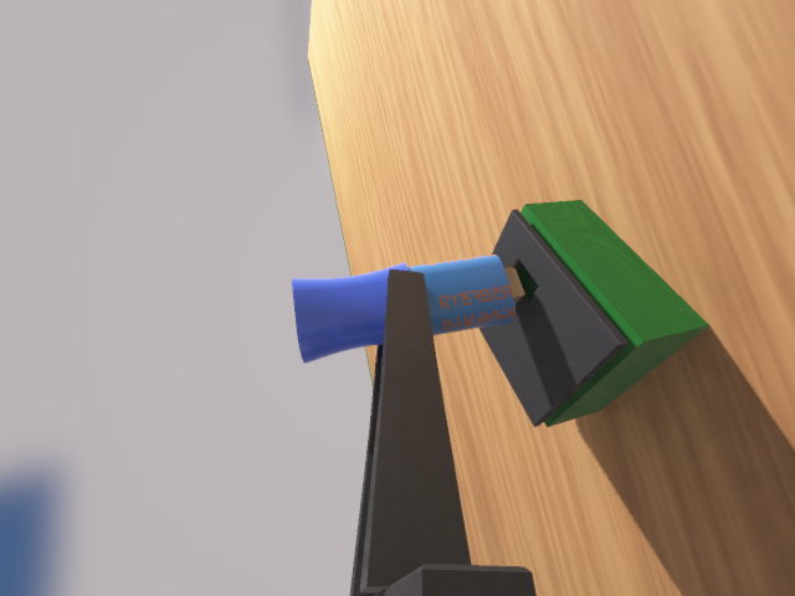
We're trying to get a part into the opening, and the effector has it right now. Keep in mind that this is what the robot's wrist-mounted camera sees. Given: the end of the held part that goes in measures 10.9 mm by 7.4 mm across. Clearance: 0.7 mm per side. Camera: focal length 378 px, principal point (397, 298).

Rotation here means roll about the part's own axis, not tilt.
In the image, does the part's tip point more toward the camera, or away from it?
away
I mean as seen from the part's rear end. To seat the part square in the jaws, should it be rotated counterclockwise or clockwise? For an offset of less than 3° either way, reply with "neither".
counterclockwise
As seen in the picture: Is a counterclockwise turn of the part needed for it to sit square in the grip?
yes
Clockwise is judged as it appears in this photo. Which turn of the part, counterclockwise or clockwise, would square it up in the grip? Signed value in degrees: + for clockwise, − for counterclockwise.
-16
